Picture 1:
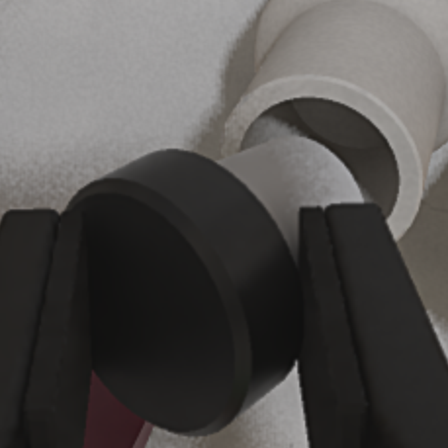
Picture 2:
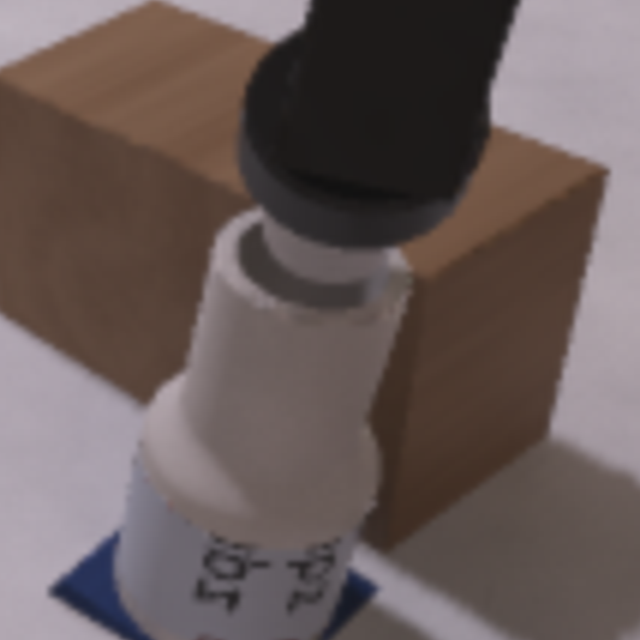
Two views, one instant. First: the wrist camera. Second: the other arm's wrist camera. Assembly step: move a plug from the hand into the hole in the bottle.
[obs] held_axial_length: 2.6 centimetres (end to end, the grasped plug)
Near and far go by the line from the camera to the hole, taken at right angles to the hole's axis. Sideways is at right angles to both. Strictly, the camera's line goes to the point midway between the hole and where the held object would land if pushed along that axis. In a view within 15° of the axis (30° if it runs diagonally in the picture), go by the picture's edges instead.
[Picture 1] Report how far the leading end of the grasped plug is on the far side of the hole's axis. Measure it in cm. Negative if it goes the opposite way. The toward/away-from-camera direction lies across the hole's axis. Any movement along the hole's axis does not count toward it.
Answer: 0.08

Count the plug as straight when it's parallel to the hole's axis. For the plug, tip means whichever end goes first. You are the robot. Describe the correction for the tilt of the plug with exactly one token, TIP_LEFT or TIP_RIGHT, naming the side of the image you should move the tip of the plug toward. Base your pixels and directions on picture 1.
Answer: TIP_LEFT

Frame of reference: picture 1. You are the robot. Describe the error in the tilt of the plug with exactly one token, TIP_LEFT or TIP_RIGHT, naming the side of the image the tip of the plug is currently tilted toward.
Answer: TIP_RIGHT

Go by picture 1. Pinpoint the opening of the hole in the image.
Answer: (317, 172)

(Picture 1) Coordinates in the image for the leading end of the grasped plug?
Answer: (307, 204)

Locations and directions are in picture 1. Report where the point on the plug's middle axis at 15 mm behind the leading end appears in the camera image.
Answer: (218, 261)

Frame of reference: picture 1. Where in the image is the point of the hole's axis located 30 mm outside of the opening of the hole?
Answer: (250, 329)

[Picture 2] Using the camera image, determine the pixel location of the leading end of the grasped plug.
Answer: (329, 225)

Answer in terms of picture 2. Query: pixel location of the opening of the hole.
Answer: (312, 260)

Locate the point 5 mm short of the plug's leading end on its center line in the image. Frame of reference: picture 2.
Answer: (336, 205)

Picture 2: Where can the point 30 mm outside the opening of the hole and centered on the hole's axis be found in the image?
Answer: (371, 51)

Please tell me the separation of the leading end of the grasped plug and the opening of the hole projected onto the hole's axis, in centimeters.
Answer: 0.57

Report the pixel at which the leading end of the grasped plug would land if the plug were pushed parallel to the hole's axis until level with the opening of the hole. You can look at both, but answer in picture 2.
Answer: (319, 262)

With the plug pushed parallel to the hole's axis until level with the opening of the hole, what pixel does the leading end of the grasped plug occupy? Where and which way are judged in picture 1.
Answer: (317, 179)

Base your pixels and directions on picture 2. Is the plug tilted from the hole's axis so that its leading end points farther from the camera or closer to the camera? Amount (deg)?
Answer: 24° farther

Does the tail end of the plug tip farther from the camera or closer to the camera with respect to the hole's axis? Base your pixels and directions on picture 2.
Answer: Closer
